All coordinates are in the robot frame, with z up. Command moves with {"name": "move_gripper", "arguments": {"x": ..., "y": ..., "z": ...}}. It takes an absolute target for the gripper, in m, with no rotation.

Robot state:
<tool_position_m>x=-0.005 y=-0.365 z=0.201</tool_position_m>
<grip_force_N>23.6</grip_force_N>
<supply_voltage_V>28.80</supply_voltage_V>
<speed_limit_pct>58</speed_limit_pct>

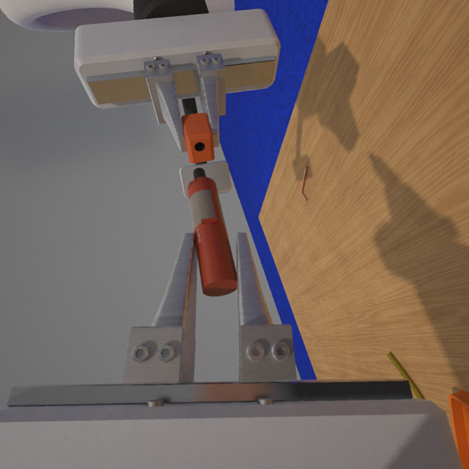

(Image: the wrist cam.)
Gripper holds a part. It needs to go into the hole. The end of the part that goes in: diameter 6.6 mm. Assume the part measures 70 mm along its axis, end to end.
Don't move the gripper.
{"name": "move_gripper", "arguments": {"x": -0.005, "y": -0.365, "z": 0.201}}
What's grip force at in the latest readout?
23.6 N
